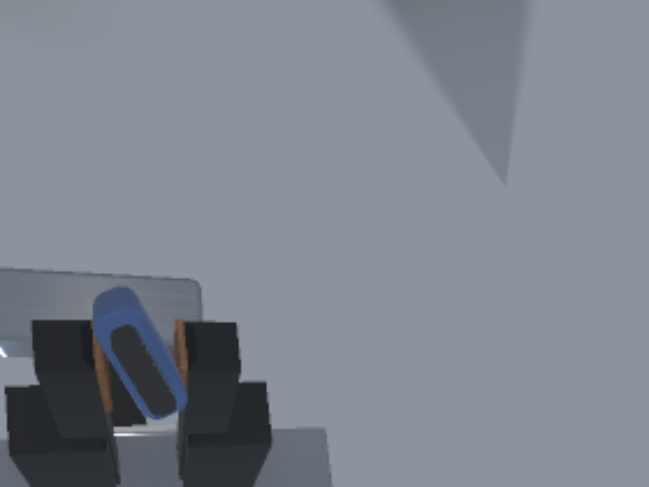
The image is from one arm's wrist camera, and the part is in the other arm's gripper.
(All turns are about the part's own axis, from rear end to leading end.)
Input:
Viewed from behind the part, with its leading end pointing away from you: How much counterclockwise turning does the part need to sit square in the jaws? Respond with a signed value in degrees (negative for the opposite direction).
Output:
25
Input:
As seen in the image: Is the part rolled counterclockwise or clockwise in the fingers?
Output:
counterclockwise
